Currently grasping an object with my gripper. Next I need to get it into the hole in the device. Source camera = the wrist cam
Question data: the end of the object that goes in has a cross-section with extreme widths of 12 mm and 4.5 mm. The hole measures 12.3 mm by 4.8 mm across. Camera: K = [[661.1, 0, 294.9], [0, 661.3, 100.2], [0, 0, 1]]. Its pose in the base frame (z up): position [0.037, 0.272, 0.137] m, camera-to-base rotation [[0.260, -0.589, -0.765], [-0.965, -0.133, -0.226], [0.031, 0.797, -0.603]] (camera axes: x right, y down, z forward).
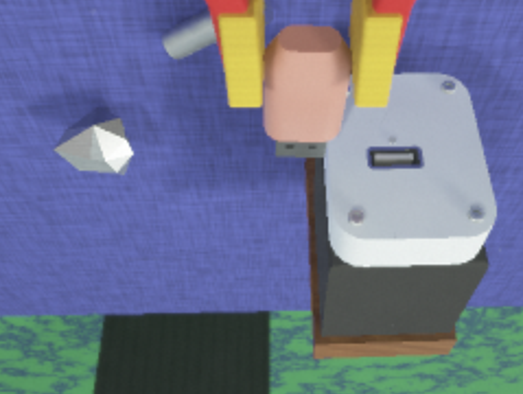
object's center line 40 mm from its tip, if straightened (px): (302, 36)
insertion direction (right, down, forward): [-0.01, 0.60, 0.80]
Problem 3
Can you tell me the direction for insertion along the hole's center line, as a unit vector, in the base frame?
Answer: [-0.97, -0.25, 0.00]
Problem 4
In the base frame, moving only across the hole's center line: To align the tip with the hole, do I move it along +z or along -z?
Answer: -z
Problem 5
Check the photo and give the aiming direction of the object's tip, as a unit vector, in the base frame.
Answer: [-0.97, -0.23, -0.11]
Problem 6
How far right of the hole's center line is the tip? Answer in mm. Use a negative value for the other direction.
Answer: -23.4
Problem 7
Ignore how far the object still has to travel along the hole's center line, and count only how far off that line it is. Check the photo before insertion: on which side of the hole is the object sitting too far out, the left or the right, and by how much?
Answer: The left, 23.4 mm
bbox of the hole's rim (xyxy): [369, 149, 420, 166]
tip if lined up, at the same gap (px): (398, 142)
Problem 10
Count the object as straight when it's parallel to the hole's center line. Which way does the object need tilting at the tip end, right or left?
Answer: Right
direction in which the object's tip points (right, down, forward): [-0.03, 0.51, 0.86]
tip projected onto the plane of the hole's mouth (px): (299, 164)
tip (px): (300, 149)
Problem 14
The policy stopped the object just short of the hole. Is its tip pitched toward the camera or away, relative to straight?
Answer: Its tip is pitched away from the camera.
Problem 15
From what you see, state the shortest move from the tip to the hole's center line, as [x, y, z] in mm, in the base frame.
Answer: [6.1, -23.2, -1.2]
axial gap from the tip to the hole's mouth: 6.8 mm
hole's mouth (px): (394, 157)
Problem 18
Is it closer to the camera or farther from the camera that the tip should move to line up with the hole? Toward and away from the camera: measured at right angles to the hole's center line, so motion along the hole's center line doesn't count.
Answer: farther
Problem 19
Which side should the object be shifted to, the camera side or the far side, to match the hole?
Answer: The far side, 5.7 mm.
